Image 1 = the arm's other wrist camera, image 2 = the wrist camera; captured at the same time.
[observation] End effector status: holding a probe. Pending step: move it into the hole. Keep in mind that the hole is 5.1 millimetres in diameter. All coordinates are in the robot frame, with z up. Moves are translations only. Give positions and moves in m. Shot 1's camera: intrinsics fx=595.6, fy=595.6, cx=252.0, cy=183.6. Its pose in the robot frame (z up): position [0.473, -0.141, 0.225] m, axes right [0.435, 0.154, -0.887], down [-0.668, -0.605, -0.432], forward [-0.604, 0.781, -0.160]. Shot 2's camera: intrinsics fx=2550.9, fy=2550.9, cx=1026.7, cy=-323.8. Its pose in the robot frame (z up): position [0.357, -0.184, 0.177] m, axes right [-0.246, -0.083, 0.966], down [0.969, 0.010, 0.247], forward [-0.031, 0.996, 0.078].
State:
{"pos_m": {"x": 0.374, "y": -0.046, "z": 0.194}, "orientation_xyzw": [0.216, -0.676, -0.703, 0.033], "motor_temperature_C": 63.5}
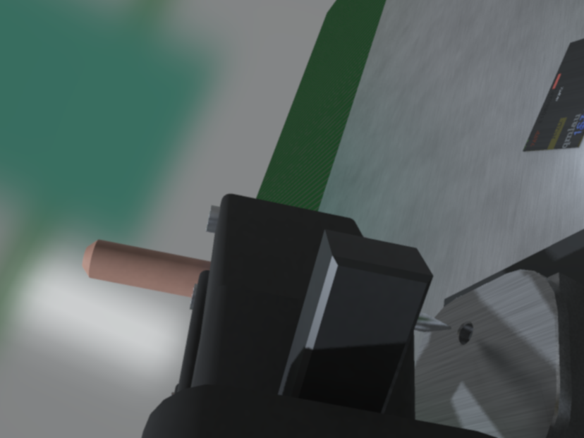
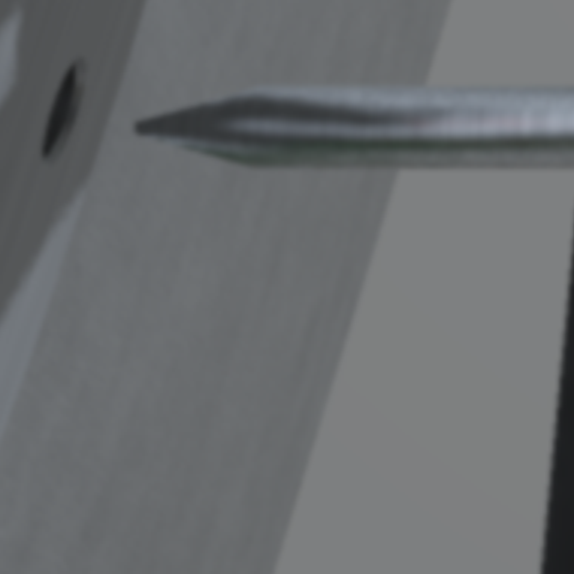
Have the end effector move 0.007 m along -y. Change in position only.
{"x": 0.000, "y": -0.007, "z": 0.000}
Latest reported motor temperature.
63.5 C
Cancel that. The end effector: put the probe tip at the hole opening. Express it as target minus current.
{"x": 0.000, "y": 0.000, "z": -0.004}
